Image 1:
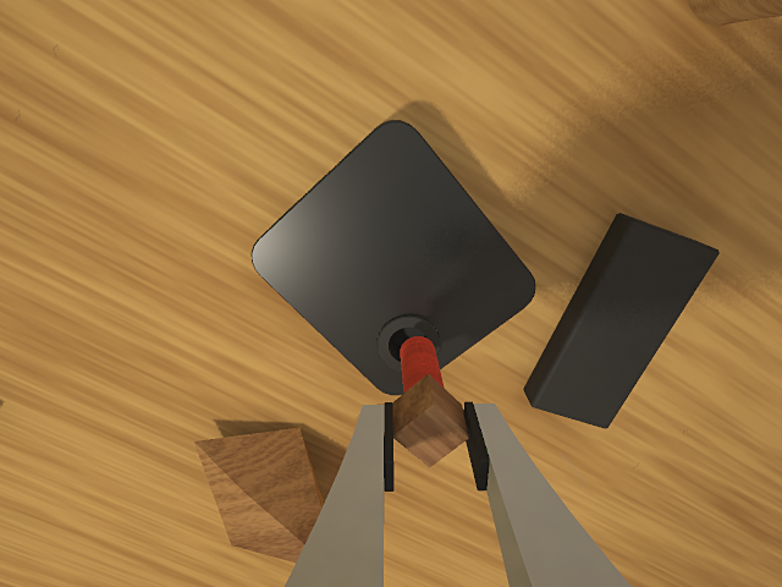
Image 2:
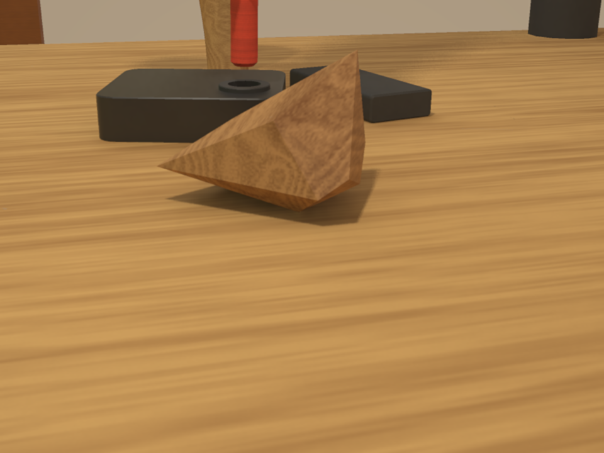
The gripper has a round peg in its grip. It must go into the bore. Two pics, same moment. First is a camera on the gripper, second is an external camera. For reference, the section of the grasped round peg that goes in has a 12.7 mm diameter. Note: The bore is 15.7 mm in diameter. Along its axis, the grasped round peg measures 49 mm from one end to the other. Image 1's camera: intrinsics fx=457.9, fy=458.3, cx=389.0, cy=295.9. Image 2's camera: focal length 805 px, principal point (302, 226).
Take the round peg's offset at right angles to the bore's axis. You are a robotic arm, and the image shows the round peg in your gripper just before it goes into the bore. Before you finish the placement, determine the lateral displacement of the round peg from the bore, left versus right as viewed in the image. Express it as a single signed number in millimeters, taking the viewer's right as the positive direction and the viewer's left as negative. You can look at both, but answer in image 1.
+3 mm
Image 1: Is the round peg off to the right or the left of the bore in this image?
The right
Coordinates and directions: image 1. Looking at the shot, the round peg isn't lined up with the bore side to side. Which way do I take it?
Left
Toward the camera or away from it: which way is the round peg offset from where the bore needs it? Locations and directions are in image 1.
Toward
